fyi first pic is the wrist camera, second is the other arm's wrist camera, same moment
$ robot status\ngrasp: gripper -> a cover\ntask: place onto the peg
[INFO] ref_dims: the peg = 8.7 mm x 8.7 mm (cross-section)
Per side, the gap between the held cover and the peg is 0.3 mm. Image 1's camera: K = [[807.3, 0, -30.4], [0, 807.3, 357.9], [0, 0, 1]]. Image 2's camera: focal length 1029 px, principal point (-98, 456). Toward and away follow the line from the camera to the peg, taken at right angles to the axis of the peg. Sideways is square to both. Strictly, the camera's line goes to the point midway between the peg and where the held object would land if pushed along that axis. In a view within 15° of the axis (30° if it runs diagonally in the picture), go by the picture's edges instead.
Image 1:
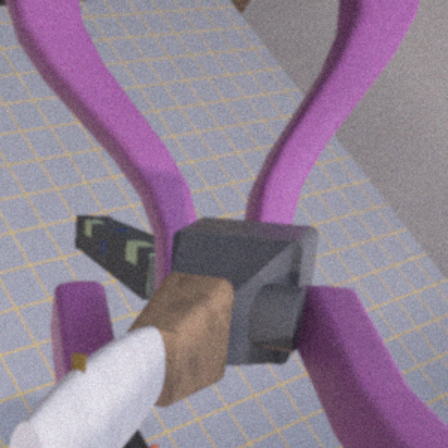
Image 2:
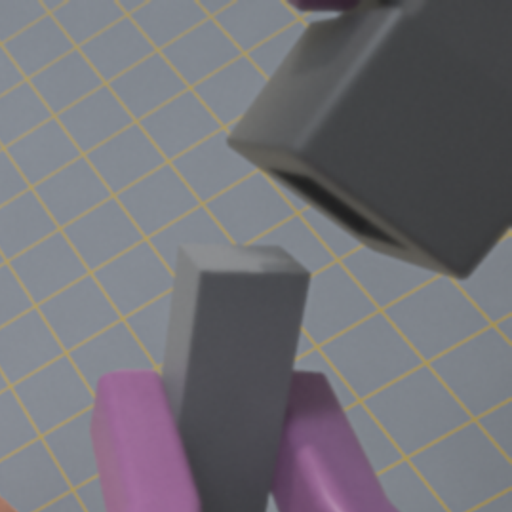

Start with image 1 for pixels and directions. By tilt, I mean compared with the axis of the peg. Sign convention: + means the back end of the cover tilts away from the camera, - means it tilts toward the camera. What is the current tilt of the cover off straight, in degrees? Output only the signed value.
-27
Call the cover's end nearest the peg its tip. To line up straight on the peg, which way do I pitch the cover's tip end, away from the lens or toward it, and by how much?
Toward the lens, 27°
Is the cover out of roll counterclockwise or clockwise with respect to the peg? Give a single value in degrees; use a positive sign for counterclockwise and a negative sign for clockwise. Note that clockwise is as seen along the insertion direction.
0
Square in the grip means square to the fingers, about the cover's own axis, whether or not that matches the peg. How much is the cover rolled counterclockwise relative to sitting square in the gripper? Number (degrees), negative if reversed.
2
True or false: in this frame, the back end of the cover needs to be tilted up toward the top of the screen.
True
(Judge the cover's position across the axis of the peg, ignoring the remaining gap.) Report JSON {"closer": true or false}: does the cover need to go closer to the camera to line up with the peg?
{"closer": false}
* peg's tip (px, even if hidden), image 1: (257, 327)
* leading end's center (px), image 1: (250, 278)
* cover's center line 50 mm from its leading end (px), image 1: (107, 403)
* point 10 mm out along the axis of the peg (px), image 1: (283, 342)
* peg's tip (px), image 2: (241, 257)
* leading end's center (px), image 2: (335, 207)
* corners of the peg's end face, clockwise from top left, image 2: (178, 243), (279, 245), (311, 273), (200, 270)
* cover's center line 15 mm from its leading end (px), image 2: (478, 22)
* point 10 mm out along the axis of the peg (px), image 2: (261, 133)
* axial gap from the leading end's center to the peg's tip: 6.0 mm
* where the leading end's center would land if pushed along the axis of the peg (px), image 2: (320, 285)
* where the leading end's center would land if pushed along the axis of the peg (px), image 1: (236, 272)
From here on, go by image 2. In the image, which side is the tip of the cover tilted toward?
Left
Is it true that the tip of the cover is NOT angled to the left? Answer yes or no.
no
